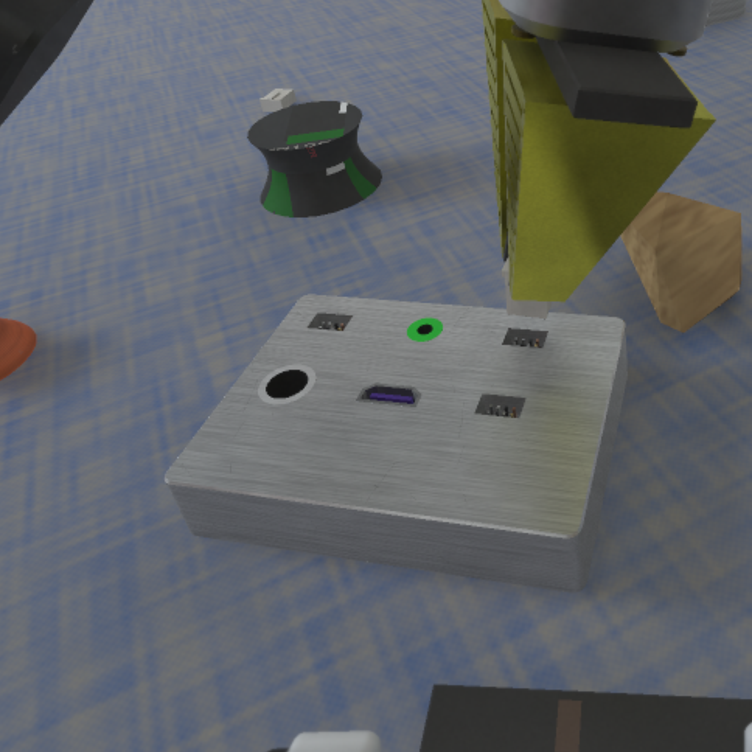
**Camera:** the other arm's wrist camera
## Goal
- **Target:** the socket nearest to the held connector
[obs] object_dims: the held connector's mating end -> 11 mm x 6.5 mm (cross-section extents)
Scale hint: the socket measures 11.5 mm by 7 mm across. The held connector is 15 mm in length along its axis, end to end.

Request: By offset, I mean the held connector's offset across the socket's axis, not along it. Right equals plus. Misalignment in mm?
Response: 2.1 mm

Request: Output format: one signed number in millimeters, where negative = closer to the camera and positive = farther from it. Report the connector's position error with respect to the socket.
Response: 4.5

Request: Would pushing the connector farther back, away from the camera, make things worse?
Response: Yes

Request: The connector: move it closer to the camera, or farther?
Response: Closer

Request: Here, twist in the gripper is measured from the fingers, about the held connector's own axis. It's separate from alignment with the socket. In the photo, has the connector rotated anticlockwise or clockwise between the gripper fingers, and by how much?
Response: It has rotated 23° clockwise between the fingers.
